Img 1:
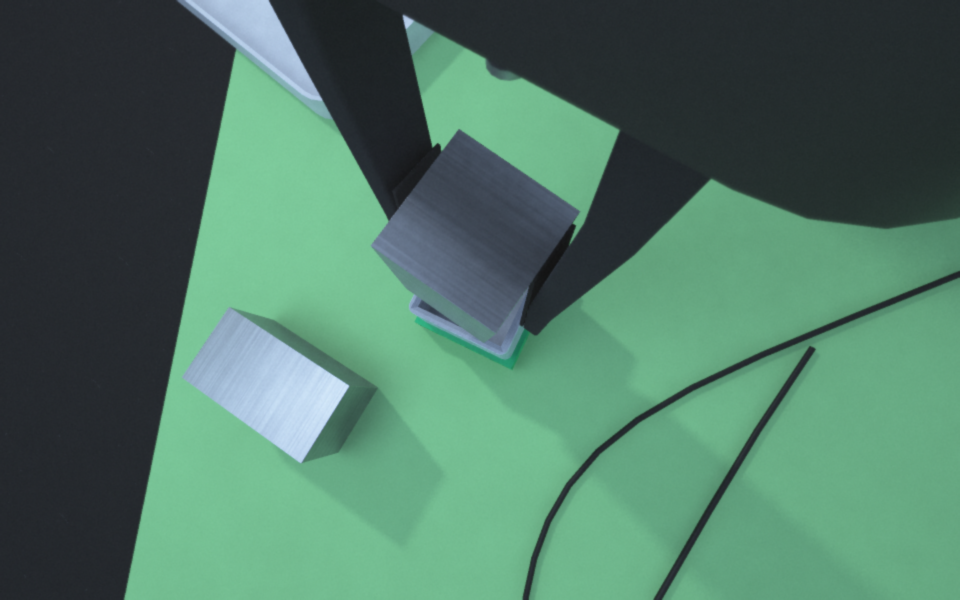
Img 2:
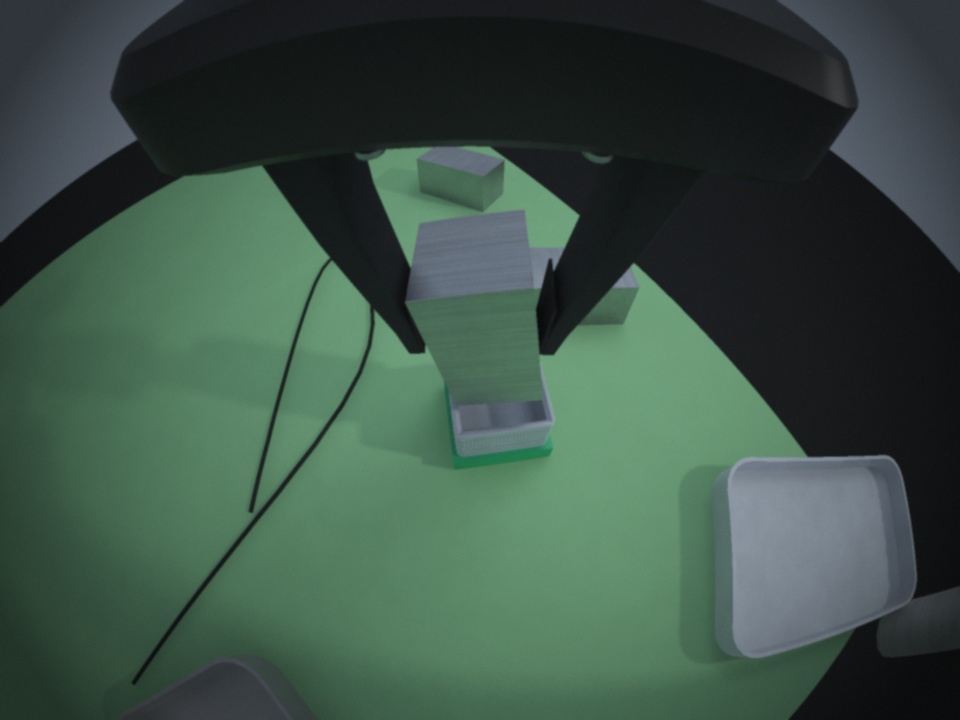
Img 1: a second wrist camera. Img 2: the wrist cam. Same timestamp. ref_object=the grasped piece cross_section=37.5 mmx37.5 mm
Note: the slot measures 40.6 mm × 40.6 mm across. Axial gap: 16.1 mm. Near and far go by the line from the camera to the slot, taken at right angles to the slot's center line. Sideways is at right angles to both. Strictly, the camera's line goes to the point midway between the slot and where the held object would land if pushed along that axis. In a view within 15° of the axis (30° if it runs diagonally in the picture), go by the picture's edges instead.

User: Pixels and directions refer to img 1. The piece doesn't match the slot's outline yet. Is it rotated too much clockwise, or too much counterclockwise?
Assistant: It's rotated too much clockwise.
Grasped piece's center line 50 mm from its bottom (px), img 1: [475, 247]
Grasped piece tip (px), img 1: [472, 277]
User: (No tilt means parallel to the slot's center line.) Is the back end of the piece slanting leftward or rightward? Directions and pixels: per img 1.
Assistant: It slants rightward.
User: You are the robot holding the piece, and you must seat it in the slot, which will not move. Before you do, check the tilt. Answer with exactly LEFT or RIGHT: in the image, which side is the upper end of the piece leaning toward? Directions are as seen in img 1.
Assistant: RIGHT
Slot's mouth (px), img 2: [497, 386]
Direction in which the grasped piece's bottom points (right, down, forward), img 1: [-0.03, 0.13, 0.99]
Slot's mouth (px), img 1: [478, 283]
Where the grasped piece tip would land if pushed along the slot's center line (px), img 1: [477, 286]
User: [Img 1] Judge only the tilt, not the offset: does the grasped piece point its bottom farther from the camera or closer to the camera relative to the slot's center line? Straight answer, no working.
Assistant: Farther
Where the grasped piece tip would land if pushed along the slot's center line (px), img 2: [497, 384]
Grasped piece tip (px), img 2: [498, 366]
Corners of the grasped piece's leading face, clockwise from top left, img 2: [459, 336], [536, 329], [542, 400], [456, 406]
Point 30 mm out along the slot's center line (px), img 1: [468, 264]
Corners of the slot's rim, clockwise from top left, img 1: [458, 225], [541, 260], [500, 345], [416, 305]
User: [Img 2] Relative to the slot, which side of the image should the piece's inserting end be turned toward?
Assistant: Left
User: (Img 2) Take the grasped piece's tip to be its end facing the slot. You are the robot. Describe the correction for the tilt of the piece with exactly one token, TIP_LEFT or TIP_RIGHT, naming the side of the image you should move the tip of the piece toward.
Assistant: TIP_LEFT
